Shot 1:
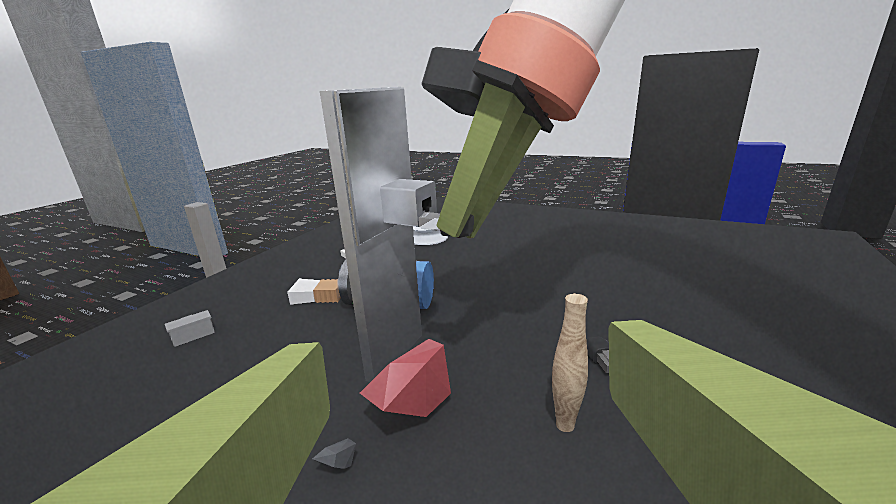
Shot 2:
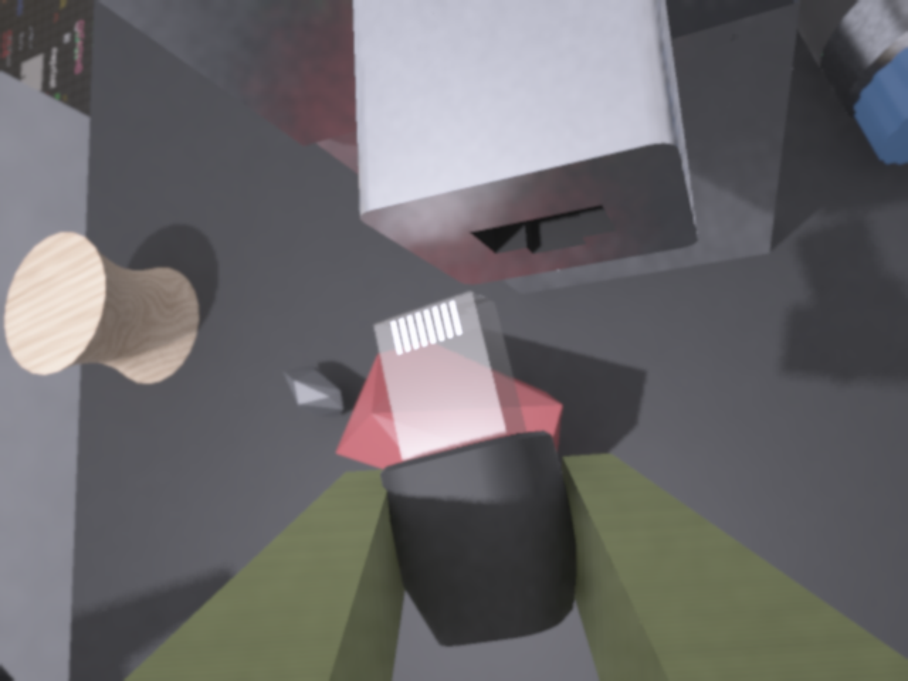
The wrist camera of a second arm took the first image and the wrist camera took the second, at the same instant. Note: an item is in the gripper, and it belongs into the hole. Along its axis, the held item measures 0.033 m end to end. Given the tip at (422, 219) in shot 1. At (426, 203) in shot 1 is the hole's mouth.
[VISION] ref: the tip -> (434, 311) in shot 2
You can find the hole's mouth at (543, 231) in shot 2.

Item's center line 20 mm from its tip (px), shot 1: (451, 223)
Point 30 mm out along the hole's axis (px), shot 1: (467, 207)
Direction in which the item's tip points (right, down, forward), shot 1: [-0.95, -0.14, 0.28]
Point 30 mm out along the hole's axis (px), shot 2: (574, 568)
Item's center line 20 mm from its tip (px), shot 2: (477, 496)
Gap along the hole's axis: 4.3 mm
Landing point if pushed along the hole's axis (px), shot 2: (432, 273)
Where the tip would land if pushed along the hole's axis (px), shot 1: (416, 218)
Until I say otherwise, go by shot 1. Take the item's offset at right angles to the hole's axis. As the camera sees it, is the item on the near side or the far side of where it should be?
the near side
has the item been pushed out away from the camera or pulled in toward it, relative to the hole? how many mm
pulled in toward the camera, 11.5 mm
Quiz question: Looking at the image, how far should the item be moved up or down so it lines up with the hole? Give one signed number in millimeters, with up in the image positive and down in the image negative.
+10.4 mm
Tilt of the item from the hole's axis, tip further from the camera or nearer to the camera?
Nearer
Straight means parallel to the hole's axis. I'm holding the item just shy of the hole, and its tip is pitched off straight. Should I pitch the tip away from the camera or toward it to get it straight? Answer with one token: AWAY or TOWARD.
AWAY
